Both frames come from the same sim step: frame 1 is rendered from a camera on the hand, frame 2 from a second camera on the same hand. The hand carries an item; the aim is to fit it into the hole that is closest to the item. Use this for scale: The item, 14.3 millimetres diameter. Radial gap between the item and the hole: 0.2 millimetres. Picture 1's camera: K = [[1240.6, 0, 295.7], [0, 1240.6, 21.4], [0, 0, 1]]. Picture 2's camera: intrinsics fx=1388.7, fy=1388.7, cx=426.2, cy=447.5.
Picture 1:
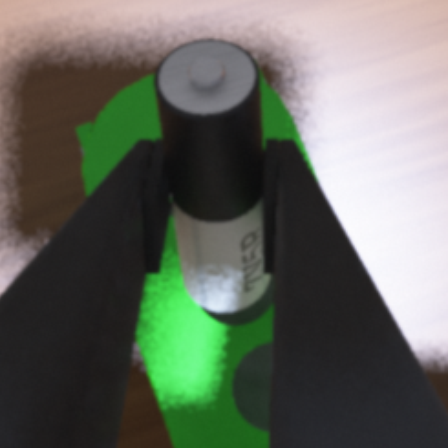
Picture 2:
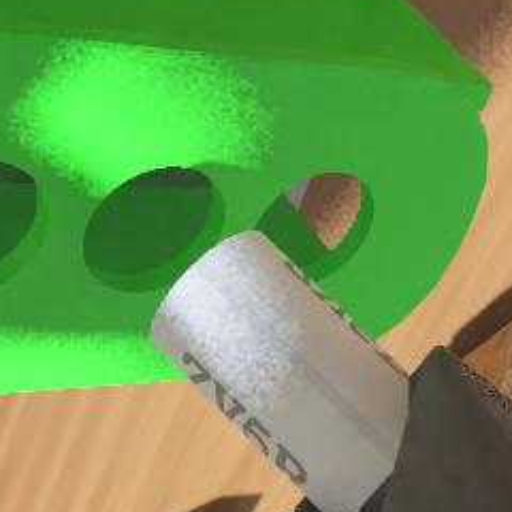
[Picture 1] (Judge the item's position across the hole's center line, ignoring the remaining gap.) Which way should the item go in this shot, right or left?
It should go right.
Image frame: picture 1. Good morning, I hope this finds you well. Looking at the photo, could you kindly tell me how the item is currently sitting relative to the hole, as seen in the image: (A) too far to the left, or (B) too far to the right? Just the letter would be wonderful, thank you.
A
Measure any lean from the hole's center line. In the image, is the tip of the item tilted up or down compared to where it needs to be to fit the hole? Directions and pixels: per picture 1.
down
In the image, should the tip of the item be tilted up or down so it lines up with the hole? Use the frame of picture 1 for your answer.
up
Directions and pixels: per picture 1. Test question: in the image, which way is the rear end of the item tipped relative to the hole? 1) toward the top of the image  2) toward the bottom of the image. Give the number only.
1
